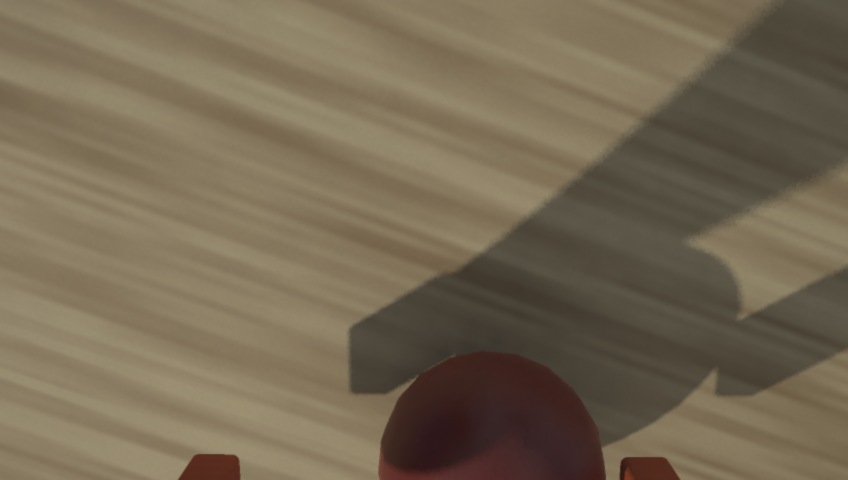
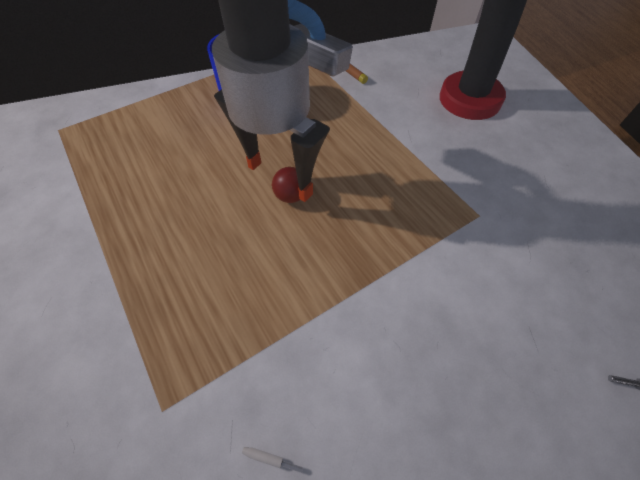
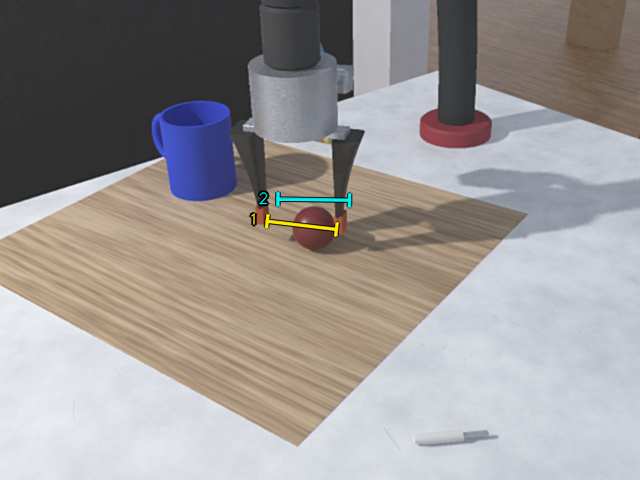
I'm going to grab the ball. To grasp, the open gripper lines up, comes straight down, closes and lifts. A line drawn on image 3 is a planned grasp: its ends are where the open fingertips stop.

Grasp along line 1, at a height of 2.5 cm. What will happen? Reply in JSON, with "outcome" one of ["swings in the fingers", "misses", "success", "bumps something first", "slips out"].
{"outcome": "success"}
